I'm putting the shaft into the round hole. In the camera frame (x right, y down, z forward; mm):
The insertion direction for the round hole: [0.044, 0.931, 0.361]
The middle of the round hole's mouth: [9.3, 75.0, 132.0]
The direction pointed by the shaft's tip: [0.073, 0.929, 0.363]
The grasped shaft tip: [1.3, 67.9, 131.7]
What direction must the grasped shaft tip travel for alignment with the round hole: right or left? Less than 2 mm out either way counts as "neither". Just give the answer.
right

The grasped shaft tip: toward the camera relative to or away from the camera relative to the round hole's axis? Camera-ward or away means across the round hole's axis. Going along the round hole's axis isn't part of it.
away

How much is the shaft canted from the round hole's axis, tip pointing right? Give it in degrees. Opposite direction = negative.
+1.6
